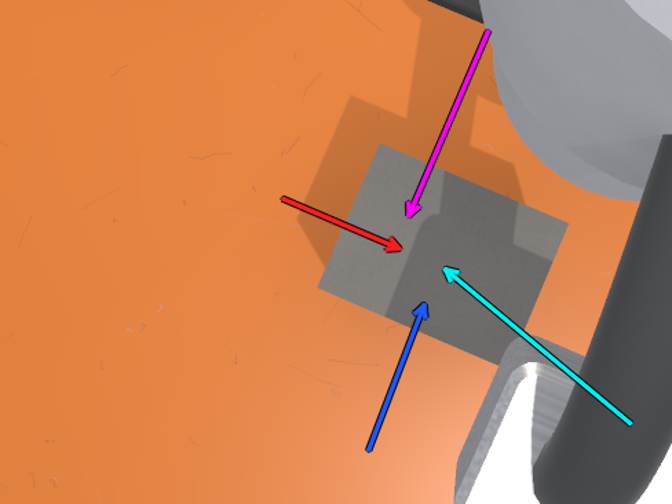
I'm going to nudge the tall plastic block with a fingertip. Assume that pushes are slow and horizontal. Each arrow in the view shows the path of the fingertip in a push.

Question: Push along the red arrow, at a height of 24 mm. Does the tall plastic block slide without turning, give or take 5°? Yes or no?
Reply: Yes
